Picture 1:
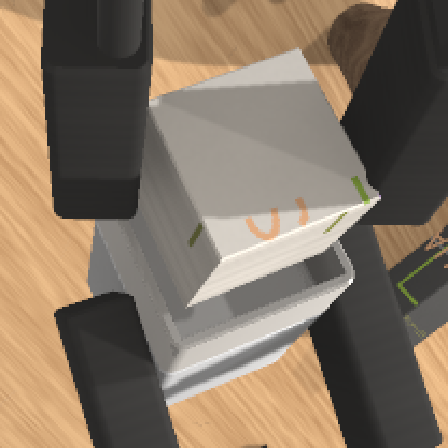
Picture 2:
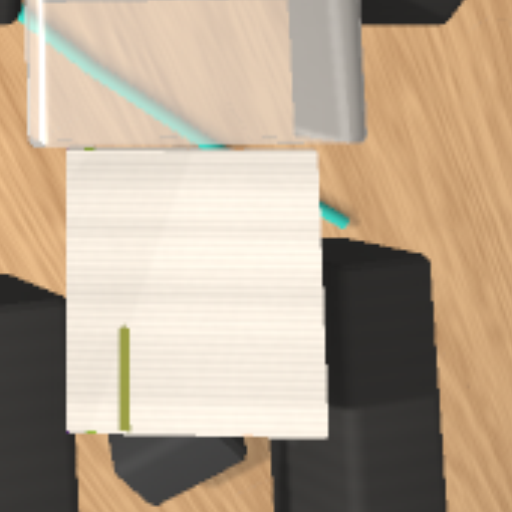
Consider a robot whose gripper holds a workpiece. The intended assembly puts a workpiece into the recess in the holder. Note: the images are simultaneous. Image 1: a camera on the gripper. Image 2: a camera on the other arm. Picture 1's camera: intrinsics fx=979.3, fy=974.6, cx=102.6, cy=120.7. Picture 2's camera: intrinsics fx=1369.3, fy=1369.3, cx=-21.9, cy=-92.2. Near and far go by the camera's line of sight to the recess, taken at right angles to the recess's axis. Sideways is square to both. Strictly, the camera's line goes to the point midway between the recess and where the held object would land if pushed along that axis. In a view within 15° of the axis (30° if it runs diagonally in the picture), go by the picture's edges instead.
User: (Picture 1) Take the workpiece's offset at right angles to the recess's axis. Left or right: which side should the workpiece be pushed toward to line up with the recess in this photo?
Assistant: right
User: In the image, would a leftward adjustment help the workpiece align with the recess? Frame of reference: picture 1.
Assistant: No
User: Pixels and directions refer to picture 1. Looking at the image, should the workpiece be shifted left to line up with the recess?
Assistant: No
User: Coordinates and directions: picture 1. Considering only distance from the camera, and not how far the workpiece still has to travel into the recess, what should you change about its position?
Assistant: Move it closer to the camera
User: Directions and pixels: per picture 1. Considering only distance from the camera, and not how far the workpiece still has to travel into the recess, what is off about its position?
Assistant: It is too far from the camera
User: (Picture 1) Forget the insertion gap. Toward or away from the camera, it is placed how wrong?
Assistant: Too far away from the camera
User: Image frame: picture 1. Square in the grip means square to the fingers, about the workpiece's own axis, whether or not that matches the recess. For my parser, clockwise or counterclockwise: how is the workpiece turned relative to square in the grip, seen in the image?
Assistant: counterclockwise
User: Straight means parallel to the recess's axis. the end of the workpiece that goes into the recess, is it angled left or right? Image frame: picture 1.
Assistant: left
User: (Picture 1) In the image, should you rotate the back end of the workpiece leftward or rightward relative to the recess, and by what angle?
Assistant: Leftward, 3°
